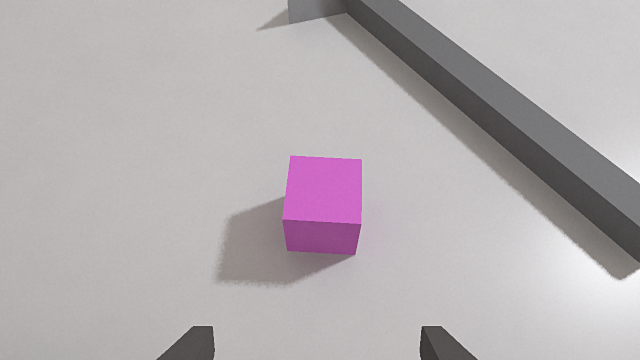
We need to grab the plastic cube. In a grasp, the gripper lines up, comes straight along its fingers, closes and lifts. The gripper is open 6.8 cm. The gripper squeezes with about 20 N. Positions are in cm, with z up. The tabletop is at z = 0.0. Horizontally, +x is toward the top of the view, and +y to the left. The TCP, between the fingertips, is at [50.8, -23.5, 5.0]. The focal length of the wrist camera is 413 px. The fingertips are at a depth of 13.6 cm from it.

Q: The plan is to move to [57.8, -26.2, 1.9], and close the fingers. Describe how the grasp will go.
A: A finger hits the plastic cube on the way in.
